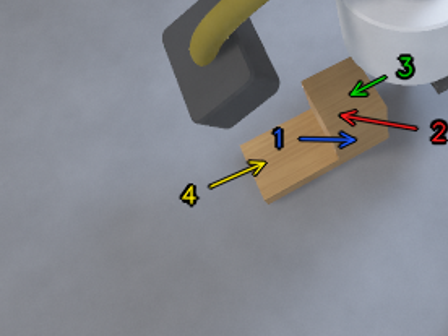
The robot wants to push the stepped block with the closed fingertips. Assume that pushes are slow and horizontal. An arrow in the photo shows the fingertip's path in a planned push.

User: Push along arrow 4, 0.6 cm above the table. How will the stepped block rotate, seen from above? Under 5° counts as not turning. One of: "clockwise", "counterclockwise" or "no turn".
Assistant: no turn
